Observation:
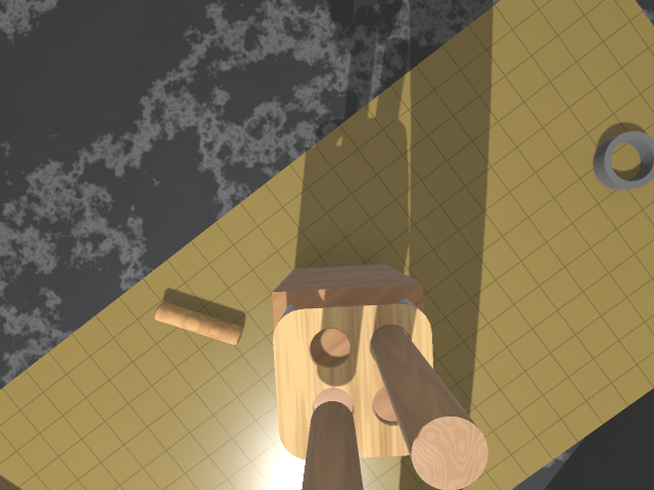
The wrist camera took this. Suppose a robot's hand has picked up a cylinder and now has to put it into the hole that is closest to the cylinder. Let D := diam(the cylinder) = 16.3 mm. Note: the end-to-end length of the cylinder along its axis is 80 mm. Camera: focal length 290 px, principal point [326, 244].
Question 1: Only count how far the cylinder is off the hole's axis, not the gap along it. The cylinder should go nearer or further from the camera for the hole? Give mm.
Further, 2.5 mm.
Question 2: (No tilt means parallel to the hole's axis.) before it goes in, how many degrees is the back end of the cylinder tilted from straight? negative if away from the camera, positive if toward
+5°
